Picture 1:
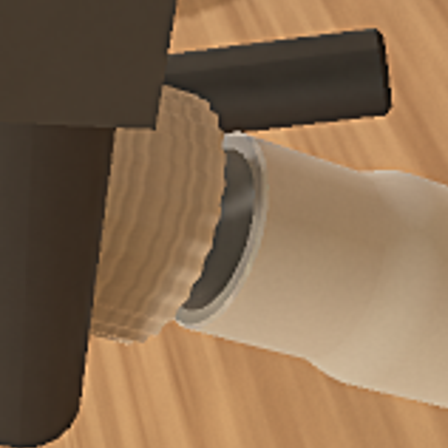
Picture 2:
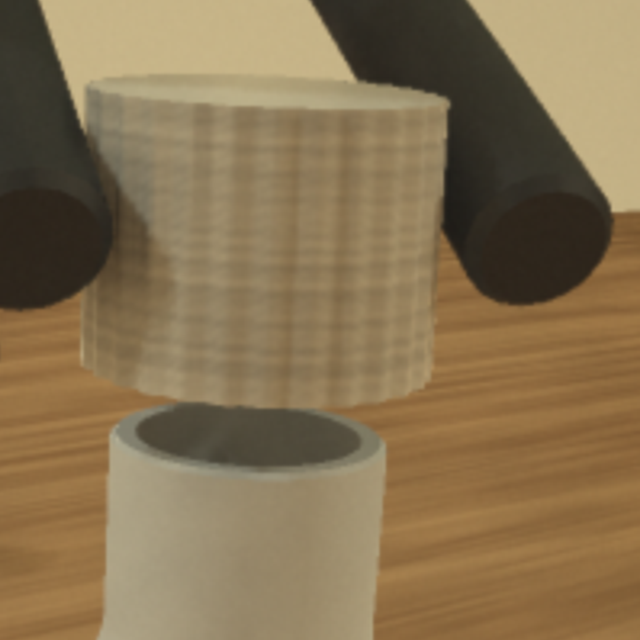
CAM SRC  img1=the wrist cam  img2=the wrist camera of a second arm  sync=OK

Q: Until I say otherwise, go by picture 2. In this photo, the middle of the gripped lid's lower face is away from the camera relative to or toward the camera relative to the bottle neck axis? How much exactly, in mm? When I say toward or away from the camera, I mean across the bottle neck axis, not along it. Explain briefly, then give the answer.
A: Picture 2: leading end at [255, 363], bottle neck at [248, 434]
Picture 1: leading end at [157, 218], bottle neck at [208, 228]
Let g be the gap along the axis, d the offset away from picture 2's camera, and s the offset to the right in picture 2
s ≈ 0.3 mm
In picture 2 it looks 6.3 mm out along the axis: 0.96 g + 0.27 d = 6.3
In picture 1 it looks 6.4 mm out along the axis: 0.89 g - 0.44 d - 0.14 s = 6.4
Solving: g = 6.8 mm, d = -0.9 mm
Answer: 0.9 mm toward
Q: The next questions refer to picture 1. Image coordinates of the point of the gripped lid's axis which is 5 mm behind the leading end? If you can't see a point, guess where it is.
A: [121, 208]
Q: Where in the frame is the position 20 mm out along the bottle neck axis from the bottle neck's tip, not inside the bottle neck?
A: [63, 186]
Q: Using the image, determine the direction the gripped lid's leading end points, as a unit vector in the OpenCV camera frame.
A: [0.86, 0.26, 0.45]
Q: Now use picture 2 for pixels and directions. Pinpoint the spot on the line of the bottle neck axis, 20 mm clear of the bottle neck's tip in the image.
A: [258, 215]
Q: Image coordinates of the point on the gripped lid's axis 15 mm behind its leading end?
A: [263, 196]
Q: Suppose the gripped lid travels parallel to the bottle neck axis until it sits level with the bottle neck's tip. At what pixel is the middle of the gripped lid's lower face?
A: [252, 436]
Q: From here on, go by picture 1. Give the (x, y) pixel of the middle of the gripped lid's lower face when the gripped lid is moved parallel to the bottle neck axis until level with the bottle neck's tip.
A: [205, 232]
